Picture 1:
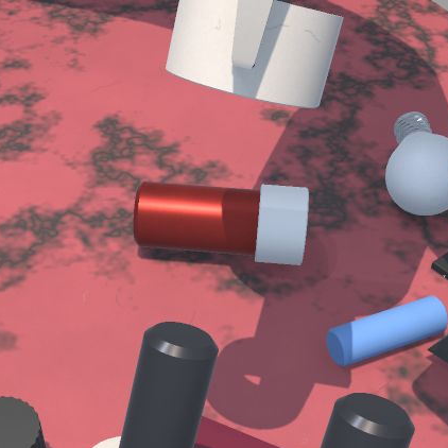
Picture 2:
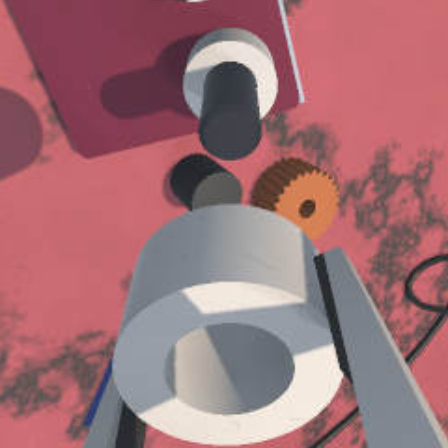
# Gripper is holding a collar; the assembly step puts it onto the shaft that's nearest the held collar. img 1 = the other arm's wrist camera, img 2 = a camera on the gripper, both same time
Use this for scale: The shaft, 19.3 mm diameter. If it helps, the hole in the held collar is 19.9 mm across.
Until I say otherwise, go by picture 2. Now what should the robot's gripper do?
It's lined up and straight, so guide it straight on.
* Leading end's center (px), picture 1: (242,87)
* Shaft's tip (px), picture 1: (183,334)
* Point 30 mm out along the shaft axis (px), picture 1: (210,221)
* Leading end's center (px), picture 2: (229,282)
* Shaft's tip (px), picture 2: (230,135)
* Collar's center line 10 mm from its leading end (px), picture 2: (229,324)
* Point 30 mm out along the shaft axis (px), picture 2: (229,190)
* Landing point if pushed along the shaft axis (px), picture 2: (230,135)
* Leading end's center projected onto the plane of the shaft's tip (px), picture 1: (182,334)
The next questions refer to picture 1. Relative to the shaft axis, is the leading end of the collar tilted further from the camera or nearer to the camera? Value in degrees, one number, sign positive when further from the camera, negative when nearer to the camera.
0
